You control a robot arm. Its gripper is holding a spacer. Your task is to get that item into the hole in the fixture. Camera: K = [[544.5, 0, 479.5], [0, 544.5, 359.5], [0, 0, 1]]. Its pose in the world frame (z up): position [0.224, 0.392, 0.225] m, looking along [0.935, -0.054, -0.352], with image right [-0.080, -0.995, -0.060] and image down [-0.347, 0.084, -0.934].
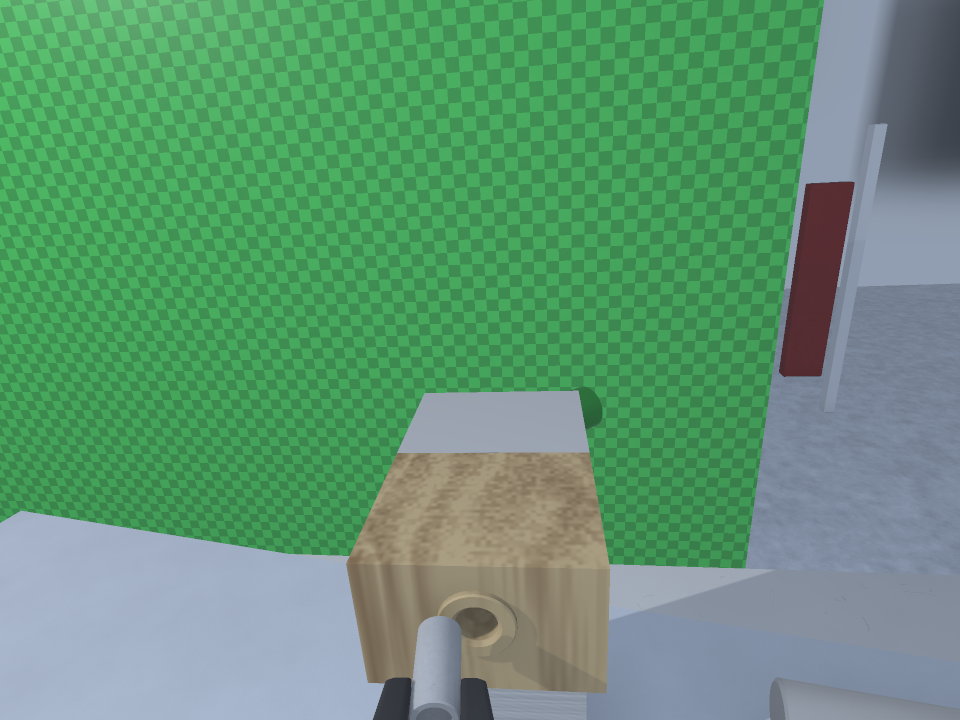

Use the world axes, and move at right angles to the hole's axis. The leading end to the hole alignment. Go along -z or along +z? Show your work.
Move right ≈ 7.8 mm, along [-0.17, -0.97, -0.19]
Move farther from the camera ≈ 1.1 mm, along [0.03, 0.19, -0.98]
z: 7.8 × -0.19 + 1.1 × -0.98 = -2.6 mm
Final answer: -z
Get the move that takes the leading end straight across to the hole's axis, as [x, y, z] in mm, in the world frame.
[-1.3, -7.3, -2.6]
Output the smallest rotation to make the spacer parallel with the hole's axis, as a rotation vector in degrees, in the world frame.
[0, 0, -6]
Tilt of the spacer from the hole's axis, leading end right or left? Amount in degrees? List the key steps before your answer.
Leading end at (439, 632)
10 mm back along its center line: (437, 673)
If it were straight, that would be at (431, 673)
The difference has a component of 5.5 px right
At about 4.99 px/mm, that's 5.5 / 4.99 = 1.1 mm
Its back end leans asin(1.1 / 10) = 6° that way, so its leading end points left
Final answer: Left, 6°
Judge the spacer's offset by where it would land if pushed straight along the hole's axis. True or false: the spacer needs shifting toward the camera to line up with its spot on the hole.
False
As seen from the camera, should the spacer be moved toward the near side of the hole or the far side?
far
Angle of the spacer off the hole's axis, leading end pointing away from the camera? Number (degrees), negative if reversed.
1
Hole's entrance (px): (476, 627)
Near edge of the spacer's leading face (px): (442, 616)
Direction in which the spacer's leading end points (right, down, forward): [-0.02, -0.36, 0.93]
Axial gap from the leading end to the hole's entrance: 4.1 mm
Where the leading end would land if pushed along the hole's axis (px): (442, 617)
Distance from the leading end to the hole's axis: 7.8 mm
